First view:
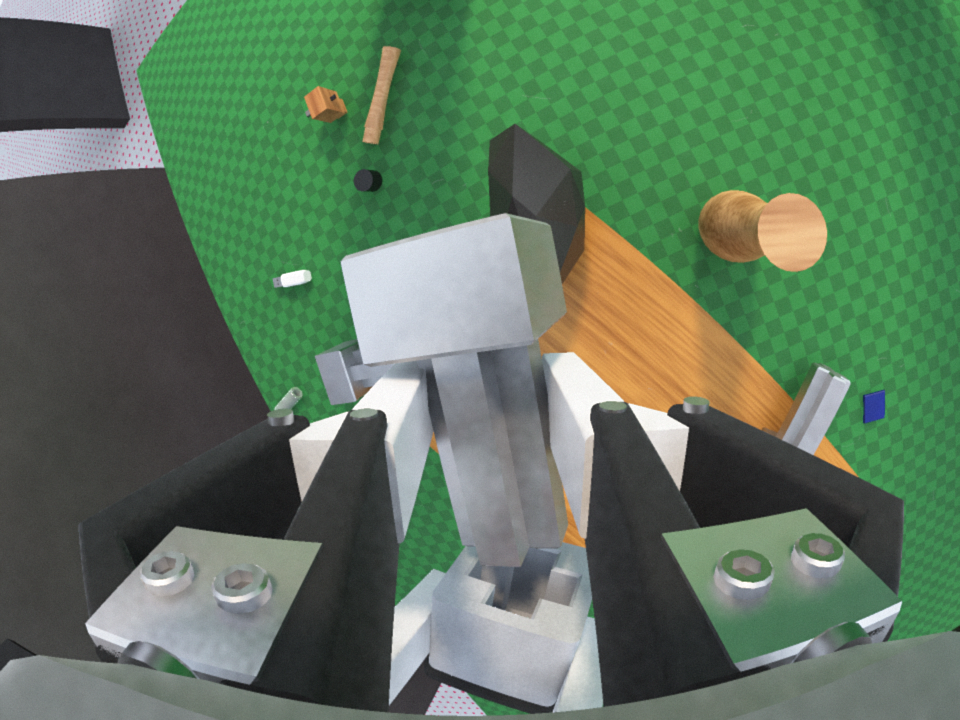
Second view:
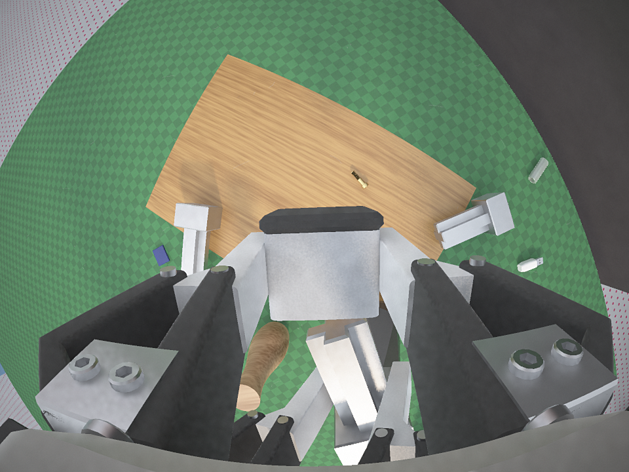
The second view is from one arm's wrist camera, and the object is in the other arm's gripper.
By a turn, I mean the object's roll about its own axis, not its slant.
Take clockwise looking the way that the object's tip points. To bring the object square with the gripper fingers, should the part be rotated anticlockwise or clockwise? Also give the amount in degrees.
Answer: anticlockwise, 19.6 deg
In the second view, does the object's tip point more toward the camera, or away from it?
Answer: toward
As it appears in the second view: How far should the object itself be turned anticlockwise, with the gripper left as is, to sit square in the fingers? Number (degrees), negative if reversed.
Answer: -19.6
